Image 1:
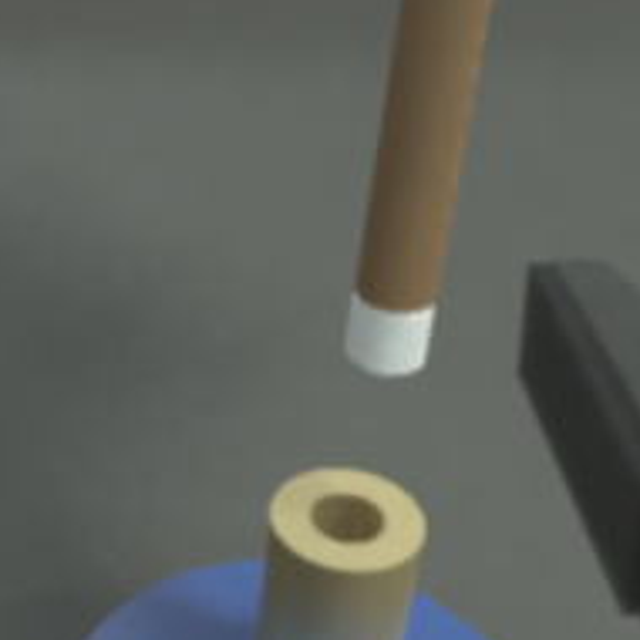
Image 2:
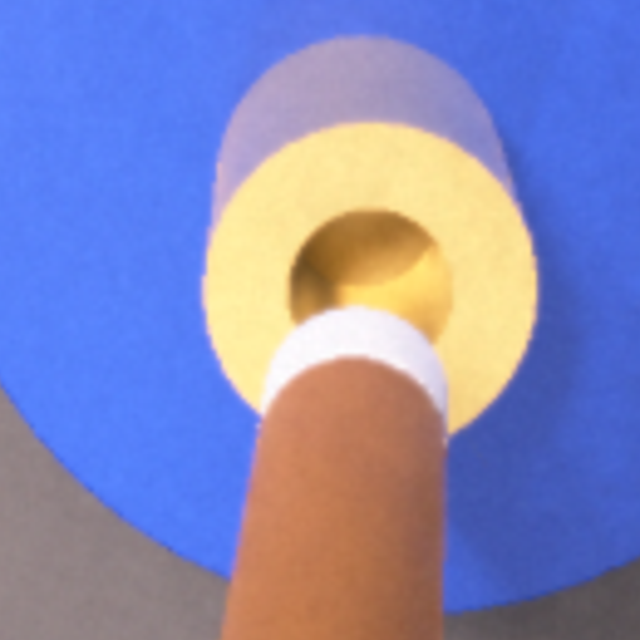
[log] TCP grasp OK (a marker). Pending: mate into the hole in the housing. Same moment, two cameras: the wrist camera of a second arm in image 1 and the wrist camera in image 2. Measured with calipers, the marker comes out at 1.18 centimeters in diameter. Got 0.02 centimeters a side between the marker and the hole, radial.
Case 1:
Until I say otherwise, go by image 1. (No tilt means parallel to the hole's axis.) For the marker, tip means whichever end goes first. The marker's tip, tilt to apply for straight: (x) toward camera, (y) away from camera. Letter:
y
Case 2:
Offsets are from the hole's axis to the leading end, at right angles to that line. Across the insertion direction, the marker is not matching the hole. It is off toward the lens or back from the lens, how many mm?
Back from the lens, 0.7 mm.
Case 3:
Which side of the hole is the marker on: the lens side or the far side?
the far side
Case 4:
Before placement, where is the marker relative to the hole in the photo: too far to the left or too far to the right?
It's too far to the right.
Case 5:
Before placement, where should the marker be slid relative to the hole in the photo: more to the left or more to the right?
It should be slid more to the left.
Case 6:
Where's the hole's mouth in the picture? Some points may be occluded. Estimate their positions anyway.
(347, 518)
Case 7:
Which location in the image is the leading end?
(383, 358)
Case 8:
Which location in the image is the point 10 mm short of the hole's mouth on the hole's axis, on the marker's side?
(355, 469)
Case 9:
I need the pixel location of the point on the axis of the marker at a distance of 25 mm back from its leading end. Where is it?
(409, 208)
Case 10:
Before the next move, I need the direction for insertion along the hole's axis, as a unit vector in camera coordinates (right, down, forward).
[-0.06, 0.82, 0.57]
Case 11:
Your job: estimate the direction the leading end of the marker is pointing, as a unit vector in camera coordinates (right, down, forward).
[-0.08, 0.85, 0.52]
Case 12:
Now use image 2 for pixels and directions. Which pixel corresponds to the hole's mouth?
(370, 292)
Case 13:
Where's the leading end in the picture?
(357, 393)
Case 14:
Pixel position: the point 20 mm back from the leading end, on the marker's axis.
(347, 493)
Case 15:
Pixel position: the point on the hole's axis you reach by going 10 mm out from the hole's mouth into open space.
(373, 323)
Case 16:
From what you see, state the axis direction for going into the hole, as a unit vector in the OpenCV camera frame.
[0.00, -0.42, 0.91]
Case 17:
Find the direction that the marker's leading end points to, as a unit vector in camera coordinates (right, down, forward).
[0.05, -0.47, 0.88]
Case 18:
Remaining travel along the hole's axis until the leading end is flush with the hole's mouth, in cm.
3.08 cm
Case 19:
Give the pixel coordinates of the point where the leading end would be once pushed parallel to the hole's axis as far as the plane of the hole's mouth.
(350, 288)
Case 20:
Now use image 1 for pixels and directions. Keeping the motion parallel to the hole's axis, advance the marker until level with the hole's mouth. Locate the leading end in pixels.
(356, 516)
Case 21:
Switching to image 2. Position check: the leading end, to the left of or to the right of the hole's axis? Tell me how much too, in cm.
0.15 cm left
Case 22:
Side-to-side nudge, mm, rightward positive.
1.5 mm
